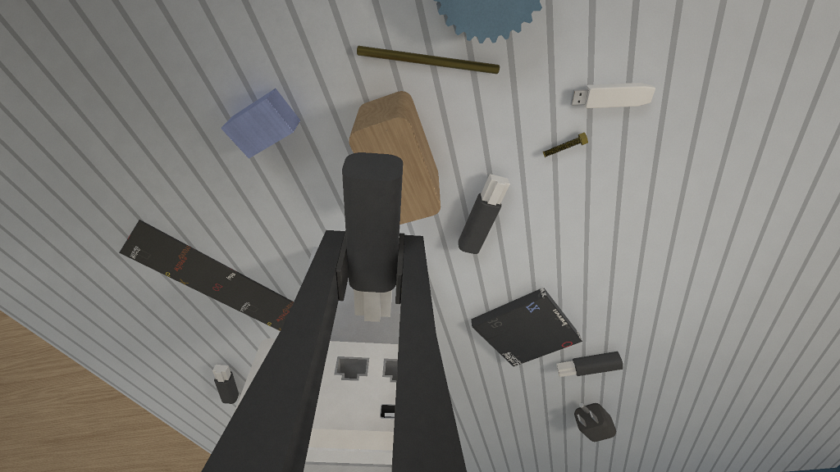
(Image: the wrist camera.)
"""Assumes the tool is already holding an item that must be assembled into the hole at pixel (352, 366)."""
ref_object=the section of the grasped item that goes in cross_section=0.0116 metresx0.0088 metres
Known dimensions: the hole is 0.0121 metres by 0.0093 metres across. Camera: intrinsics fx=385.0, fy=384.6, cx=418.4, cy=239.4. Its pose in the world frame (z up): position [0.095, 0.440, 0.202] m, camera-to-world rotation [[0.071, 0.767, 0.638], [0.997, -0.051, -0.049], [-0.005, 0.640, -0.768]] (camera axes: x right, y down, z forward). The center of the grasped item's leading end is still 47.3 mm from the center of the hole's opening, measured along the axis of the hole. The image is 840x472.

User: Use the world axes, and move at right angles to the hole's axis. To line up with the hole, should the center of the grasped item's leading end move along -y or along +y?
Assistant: -y
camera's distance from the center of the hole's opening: 17.6 cm
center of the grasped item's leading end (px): (373, 308)

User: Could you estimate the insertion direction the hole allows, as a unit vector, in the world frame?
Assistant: [0.99, -0.15, 0.00]

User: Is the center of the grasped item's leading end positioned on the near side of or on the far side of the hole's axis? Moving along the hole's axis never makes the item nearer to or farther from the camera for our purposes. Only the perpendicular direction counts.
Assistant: near side

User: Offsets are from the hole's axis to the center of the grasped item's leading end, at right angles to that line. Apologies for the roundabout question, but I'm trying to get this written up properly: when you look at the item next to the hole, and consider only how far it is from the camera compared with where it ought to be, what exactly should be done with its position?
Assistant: Move it farther from the camera

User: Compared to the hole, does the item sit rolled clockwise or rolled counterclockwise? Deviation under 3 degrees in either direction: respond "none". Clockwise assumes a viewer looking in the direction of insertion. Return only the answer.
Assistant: none
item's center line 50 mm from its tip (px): (373, 180)
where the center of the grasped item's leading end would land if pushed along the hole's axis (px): (373, 383)

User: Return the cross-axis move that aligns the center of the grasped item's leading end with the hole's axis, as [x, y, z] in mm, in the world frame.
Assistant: [-1.4, -9.8, -7.4]

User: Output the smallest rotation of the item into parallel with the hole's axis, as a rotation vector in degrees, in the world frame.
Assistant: [0, 0, 0]
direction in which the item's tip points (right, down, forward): [-0.07, 0.77, 0.64]
